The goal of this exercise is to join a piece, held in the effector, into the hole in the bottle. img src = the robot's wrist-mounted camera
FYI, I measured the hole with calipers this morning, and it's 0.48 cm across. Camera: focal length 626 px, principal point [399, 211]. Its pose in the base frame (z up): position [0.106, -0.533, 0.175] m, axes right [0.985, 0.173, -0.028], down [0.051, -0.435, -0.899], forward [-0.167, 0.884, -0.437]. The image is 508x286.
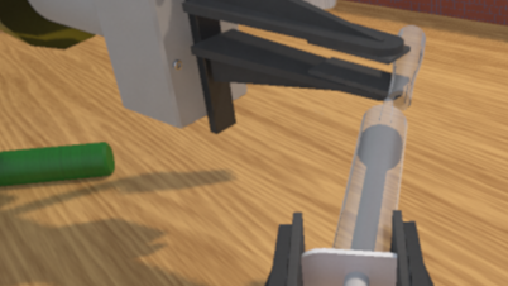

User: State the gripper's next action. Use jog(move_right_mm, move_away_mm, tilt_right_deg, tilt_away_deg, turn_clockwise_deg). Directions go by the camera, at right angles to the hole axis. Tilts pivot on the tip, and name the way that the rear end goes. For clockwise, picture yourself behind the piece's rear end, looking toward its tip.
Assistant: jog(3.7, 3.0, -1, -1, 0)
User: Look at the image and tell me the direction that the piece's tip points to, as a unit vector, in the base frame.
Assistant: [-0.09, 0.97, 0.21]
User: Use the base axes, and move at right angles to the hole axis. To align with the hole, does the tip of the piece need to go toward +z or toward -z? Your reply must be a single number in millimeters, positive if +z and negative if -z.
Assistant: -3.7
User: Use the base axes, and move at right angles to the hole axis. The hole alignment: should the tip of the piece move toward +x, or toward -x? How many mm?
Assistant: +x, 2.9 mm
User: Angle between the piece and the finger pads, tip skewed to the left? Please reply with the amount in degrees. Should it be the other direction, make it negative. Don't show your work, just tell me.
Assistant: -8.5
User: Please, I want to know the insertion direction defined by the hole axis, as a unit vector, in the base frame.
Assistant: [-0.08, 0.98, 0.18]
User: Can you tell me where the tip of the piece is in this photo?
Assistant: [388, 102]
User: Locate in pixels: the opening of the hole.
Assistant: [399, 100]
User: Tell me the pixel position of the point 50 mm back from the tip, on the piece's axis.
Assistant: [374, 183]
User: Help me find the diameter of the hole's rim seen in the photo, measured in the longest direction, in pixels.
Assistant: 13 px
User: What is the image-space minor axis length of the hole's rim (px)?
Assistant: 12 px
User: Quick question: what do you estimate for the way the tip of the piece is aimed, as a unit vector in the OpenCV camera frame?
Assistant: [0.07, -0.62, 0.78]
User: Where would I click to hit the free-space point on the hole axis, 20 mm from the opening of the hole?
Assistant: [394, 126]
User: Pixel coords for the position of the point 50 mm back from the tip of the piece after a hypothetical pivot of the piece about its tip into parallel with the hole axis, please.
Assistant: [370, 179]
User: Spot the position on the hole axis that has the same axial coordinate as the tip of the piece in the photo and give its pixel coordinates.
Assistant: [397, 111]
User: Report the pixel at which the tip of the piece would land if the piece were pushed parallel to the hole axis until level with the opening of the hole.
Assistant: [390, 91]
